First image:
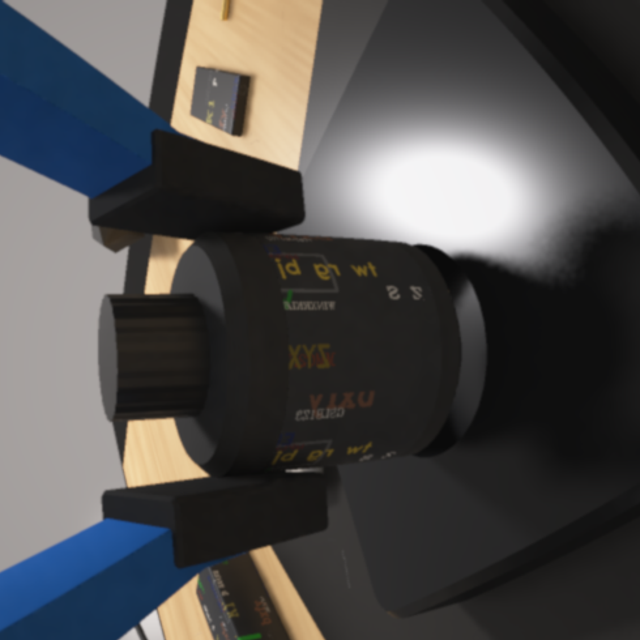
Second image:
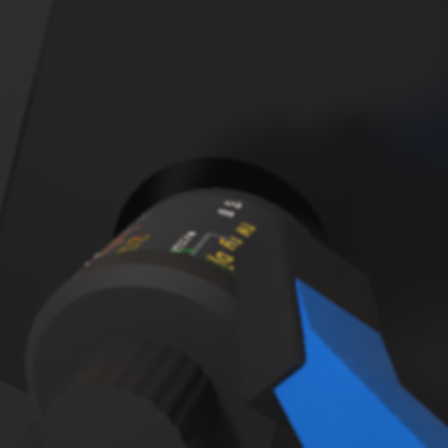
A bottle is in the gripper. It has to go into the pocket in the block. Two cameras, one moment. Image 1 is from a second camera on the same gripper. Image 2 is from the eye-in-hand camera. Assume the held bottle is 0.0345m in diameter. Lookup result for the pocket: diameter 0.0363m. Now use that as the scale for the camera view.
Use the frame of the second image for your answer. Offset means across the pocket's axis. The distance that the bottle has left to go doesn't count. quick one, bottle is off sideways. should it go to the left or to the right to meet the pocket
to the left

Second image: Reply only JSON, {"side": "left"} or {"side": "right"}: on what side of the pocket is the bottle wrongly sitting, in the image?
{"side": "right"}

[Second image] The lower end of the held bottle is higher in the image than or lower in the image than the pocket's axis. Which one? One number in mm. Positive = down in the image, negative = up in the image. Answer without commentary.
2

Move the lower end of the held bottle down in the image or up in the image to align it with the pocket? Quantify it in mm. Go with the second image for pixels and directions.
up, 2 mm
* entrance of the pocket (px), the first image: (415, 350)
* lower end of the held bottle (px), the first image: (401, 348)
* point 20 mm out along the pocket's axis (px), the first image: (310, 354)
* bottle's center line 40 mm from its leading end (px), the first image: (156, 356)
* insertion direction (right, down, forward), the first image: [0.93, -0.04, 0.36]
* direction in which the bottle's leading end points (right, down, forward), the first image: [0.93, -0.04, 0.36]
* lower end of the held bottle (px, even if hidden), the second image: (225, 291)
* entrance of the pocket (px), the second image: (219, 267)
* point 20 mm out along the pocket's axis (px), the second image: (181, 318)
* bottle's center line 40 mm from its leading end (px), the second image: (134, 421)
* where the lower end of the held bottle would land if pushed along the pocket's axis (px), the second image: (233, 279)
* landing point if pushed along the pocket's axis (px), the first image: (425, 348)

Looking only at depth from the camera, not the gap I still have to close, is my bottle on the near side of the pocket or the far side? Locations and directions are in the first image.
It's on the near side.

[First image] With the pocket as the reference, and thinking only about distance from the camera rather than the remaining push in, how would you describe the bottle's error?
Closer to the camera than the target
